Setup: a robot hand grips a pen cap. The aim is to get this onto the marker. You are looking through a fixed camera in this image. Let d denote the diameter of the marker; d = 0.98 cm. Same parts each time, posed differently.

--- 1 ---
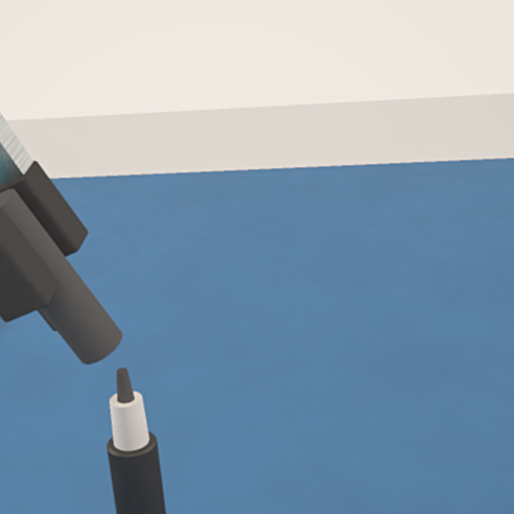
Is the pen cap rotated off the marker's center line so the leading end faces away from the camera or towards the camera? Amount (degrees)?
2 degrees away
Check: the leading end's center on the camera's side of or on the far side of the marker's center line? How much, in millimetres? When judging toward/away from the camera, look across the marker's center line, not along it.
7 mm to the far side
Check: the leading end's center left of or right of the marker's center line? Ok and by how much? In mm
4 mm left
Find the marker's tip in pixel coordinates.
[122, 370]
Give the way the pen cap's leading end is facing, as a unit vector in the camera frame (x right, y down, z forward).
[0.51, 0.75, 0.42]

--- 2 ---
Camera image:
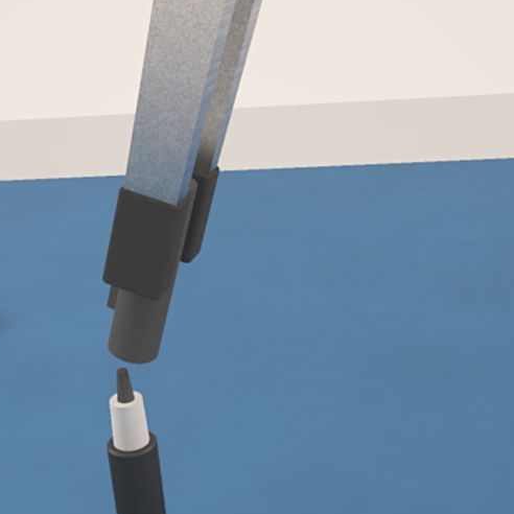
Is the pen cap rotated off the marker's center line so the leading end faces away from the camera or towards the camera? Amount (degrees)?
7 degrees away
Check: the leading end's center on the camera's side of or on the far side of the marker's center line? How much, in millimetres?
2 mm to the camera's side
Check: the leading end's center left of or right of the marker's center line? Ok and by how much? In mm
4 mm right
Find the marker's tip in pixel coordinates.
[122, 370]
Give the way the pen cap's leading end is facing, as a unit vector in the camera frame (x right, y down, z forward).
[-0.22, 0.87, 0.44]

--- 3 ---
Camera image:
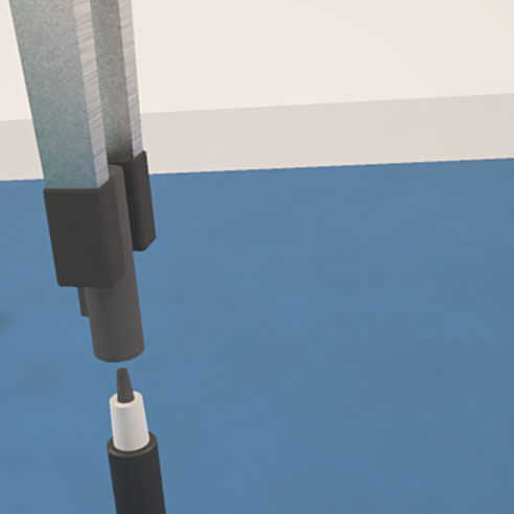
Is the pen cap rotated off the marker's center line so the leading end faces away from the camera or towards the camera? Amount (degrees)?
0 degrees
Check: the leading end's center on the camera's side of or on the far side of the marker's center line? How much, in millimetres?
0 mm
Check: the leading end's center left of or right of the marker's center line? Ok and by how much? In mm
0 mm
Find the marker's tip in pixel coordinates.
[122, 370]
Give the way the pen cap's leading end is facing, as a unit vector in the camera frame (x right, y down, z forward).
[0.08, 0.92, 0.38]

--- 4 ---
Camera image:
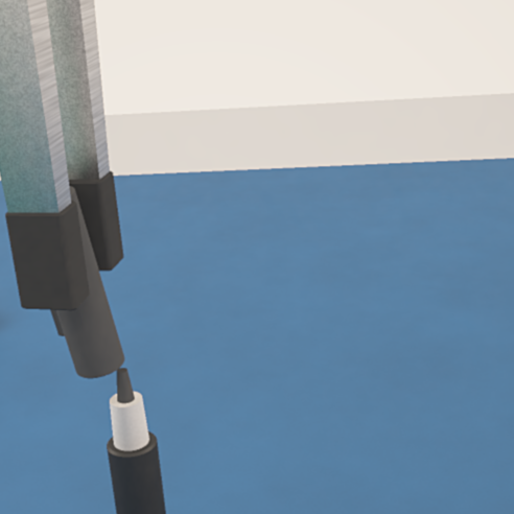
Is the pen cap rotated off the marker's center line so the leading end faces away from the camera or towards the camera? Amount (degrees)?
1 degree away
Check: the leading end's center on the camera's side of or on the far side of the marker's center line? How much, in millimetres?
3 mm to the far side
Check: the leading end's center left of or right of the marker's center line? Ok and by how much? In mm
5 mm left
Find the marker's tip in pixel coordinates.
[122, 370]
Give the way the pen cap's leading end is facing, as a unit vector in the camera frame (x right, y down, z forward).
[0.21, 0.89, 0.41]

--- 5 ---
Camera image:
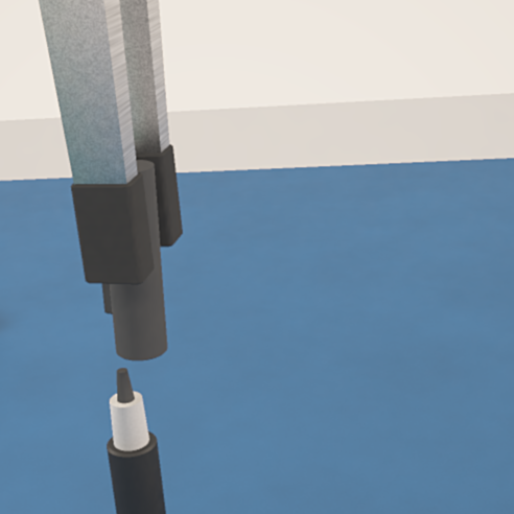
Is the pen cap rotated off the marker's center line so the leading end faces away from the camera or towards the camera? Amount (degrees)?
1 degree towards
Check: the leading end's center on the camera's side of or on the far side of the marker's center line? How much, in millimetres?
4 mm to the camera's side
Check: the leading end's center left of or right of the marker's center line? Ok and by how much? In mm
6 mm right
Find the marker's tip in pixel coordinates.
[122, 370]
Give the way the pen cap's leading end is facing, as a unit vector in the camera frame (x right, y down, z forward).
[0.05, 0.93, 0.36]

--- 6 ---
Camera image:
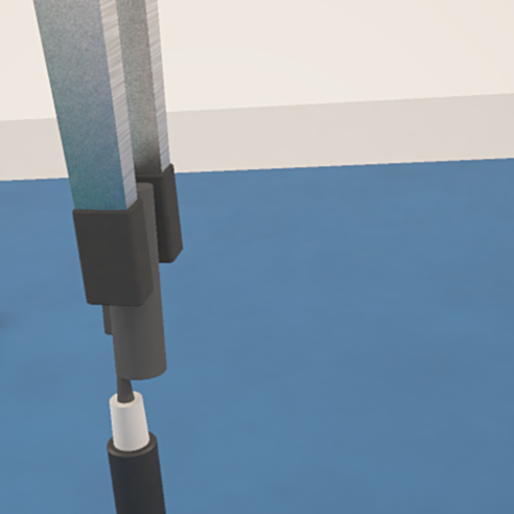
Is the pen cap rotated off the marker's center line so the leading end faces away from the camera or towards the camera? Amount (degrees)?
6 degrees towards
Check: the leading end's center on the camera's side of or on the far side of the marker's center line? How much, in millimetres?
4 mm to the camera's side
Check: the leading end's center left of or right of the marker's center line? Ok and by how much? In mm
5 mm right
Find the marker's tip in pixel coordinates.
[122, 370]
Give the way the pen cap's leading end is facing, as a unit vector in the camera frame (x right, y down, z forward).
[0.06, 0.96, 0.28]

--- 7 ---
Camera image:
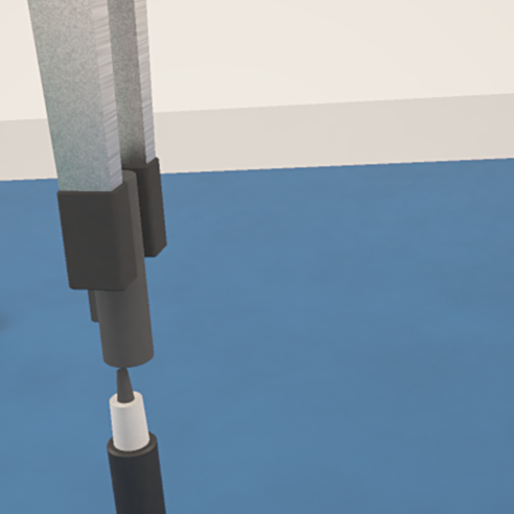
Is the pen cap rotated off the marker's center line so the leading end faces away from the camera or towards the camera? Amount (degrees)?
2 degrees towards
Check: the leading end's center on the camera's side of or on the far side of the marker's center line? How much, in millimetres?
1 mm to the camera's side
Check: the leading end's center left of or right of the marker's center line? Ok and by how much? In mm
2 mm right
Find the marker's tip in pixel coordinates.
[122, 370]
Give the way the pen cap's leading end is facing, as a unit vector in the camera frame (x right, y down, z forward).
[0.07, 0.94, 0.35]

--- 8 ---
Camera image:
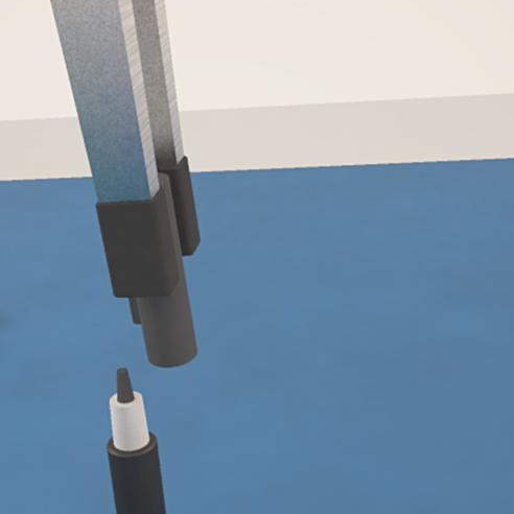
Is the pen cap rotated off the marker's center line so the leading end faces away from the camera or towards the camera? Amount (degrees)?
1 degree away
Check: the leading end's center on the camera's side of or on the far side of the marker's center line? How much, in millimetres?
0 mm
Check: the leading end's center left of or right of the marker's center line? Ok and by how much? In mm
14 mm right
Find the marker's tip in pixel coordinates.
[122, 370]
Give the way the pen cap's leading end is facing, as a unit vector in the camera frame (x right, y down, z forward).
[0.14, 0.91, 0.40]
